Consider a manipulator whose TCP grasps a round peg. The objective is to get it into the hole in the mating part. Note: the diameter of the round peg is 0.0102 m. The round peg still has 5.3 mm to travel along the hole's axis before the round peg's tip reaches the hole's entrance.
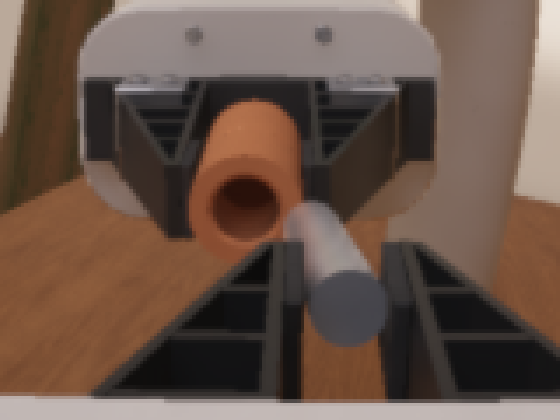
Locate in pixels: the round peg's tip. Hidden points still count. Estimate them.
(311, 229)
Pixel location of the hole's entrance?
(245, 210)
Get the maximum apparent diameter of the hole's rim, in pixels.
68
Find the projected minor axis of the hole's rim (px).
64
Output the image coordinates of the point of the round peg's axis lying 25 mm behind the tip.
(325, 258)
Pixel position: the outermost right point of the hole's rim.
(279, 211)
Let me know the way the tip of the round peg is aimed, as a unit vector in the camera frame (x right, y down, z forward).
[-0.08, -0.20, 0.98]
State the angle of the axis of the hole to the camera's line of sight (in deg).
17
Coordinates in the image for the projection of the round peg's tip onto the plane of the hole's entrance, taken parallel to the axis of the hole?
(311, 220)
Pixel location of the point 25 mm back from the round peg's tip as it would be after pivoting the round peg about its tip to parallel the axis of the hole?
(315, 279)
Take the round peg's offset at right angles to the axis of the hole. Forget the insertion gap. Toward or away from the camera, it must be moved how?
Toward the camera
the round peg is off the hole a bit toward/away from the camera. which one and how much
away, 1.6 mm
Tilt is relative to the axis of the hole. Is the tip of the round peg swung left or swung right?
It's swung left.
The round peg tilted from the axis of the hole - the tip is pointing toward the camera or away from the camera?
away
